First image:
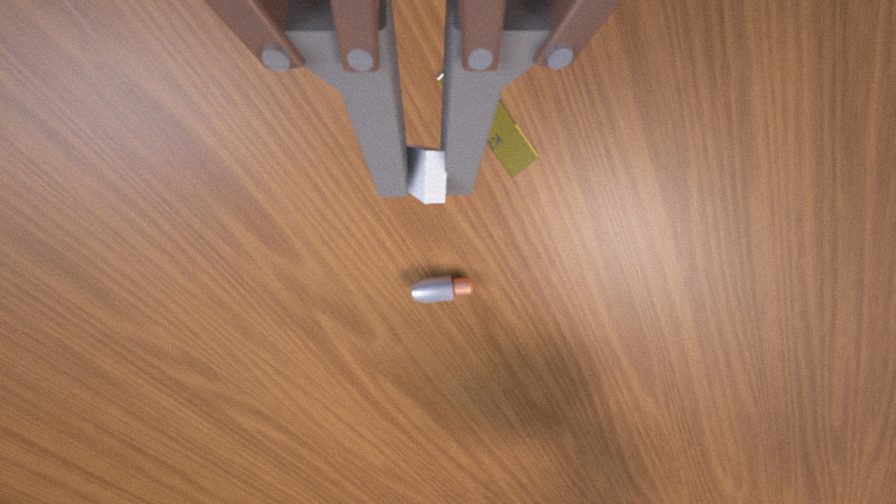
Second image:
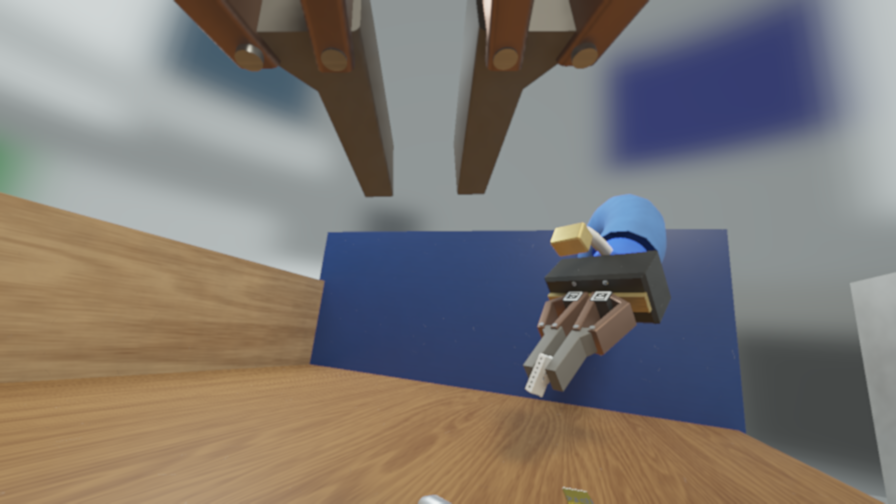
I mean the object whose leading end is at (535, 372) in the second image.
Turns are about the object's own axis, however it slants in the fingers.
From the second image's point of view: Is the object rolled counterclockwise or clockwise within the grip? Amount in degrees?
clockwise, 17.4 degrees
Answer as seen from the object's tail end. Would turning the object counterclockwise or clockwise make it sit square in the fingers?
clockwise
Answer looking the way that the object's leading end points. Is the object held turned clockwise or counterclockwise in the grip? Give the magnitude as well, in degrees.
counterclockwise, 17.4 degrees
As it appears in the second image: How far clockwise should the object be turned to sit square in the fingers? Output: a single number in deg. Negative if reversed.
-17.4
